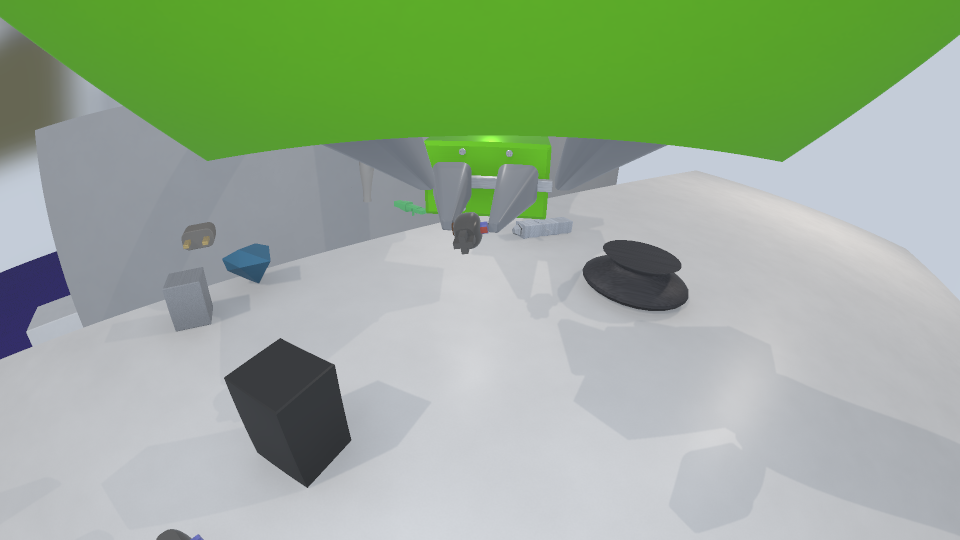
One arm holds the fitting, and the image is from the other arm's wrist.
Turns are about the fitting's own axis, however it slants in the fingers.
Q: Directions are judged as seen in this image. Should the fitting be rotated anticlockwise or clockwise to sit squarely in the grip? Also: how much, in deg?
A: 10° clockwise
